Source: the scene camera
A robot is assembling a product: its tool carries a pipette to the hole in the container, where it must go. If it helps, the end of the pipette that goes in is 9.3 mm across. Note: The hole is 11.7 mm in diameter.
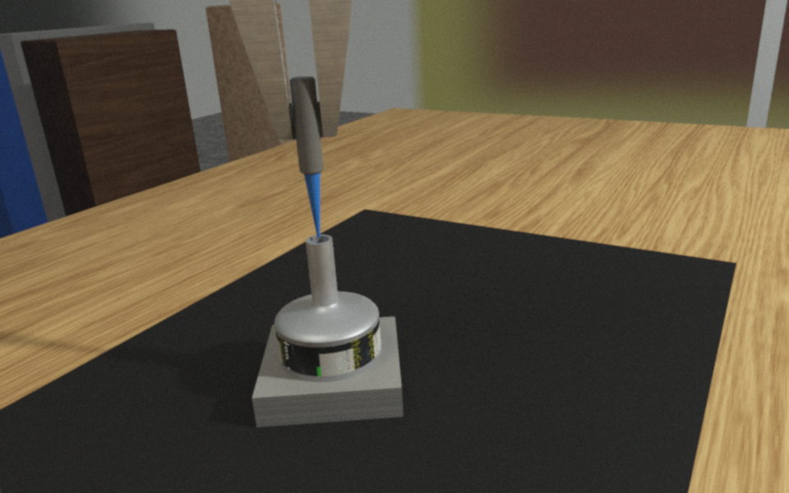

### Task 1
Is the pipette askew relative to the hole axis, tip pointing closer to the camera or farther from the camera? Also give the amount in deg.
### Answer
0°
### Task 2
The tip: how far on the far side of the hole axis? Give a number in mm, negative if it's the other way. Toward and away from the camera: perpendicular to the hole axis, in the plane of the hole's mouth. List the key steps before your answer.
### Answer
Tip at [318, 236], hole at [318, 239]
Gap along the axis ≈ 1.1 mm
Pushed straight in, it lands at [318, 238]
Its miss has a component of 1.2 px farther from the camera
Scale that way ≈ 0.62 px/mm
Offset = 1.2 / 0.62 = 1.9 mm
Final answer: 1.9
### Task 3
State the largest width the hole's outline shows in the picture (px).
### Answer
20 px
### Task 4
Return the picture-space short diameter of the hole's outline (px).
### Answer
7 px
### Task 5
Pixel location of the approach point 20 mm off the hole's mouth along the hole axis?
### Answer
[315, 206]
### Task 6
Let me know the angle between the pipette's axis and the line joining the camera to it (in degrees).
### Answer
69°
